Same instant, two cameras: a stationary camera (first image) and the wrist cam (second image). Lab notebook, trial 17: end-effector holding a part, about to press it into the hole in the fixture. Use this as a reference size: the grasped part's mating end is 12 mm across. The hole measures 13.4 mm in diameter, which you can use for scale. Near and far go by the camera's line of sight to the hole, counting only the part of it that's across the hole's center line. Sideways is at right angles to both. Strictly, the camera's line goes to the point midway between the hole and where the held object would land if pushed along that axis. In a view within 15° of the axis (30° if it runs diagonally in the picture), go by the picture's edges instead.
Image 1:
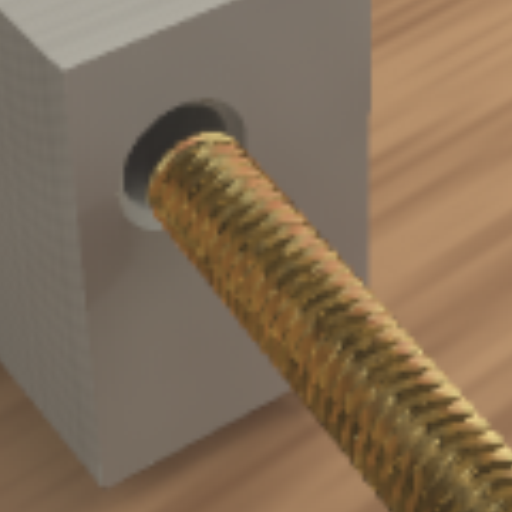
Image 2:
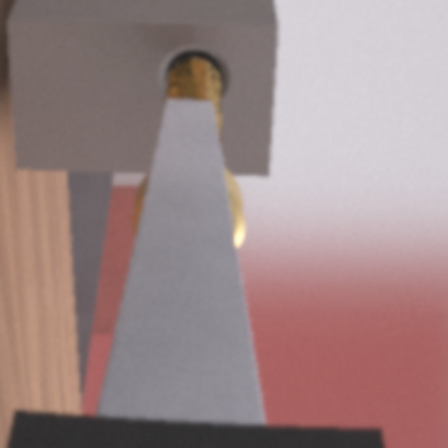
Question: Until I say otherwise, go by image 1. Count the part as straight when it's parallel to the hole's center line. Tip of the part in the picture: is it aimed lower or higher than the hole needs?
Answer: higher
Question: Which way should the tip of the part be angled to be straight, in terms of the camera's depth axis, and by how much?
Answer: Toward the camera, 3°
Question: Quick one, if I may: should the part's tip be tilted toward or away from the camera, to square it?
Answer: Toward
